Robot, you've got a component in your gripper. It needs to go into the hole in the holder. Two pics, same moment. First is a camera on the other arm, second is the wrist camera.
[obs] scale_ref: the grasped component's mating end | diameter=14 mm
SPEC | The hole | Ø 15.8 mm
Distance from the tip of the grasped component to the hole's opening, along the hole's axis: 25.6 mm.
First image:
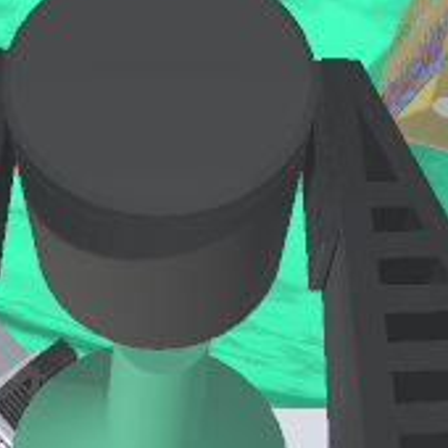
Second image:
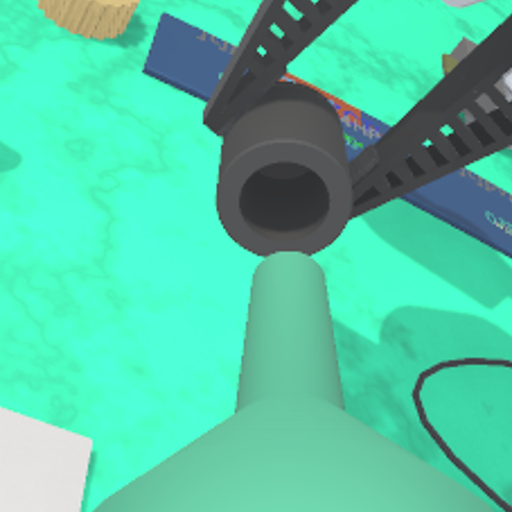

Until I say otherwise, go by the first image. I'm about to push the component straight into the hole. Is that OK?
Yes. It's lined up and straight, so slide it straight in.
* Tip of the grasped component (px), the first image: (163, 330)
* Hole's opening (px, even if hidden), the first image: (159, 237)
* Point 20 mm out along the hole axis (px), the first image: (159, 312)
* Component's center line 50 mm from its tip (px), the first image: (151, 443)
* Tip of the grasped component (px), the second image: (288, 283)
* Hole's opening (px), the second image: (284, 202)
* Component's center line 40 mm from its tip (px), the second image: (290, 460)
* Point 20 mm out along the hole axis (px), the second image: (285, 262)
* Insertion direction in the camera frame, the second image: [-0.01, -0.66, 0.75]
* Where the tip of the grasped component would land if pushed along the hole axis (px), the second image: (286, 203)
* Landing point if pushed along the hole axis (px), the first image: (164, 238)
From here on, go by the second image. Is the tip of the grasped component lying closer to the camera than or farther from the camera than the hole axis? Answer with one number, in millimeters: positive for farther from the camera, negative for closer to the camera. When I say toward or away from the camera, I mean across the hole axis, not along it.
+0.2
